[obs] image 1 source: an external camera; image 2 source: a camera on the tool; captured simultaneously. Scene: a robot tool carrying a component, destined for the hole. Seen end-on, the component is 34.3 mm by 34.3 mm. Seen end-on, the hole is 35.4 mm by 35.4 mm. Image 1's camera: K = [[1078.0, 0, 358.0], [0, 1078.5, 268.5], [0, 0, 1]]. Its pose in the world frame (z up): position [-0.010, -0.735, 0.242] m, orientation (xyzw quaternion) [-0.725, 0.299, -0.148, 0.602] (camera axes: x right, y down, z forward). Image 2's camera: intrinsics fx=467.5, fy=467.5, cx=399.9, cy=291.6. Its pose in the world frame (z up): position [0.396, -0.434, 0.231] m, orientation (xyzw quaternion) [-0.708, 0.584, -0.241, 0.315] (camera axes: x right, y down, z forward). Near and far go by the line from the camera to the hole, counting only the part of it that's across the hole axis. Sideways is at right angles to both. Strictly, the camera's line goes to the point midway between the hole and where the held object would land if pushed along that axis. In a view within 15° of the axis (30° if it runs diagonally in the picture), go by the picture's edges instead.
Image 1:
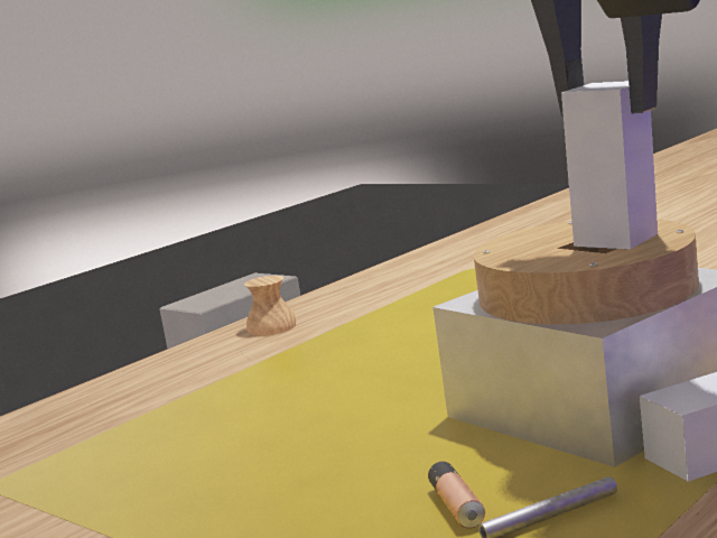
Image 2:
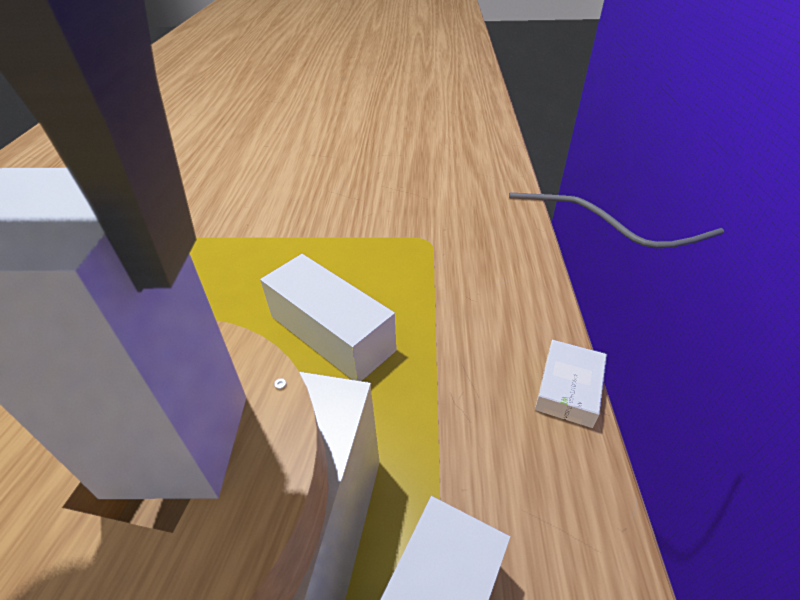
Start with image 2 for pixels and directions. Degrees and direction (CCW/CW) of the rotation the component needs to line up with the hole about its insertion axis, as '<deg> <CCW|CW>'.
12 CW

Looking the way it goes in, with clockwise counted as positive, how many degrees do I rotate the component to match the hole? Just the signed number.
+12

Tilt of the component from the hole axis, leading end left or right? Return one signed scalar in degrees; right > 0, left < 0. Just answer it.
-1
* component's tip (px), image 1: (616, 240)
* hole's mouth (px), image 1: (601, 243)
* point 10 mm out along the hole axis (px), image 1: (599, 225)
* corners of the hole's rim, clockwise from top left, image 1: (555, 248), (596, 233), (646, 237), (605, 253)
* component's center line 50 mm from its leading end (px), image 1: (609, 151)
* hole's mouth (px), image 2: (152, 461)
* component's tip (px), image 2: (179, 443)
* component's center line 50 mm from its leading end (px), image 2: (111, 338)
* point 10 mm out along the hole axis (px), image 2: (139, 444)
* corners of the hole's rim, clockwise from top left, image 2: (136, 403), (232, 420), (172, 533), (61, 507)
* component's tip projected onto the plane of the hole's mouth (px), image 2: (179, 444)
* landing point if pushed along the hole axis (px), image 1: (616, 241)
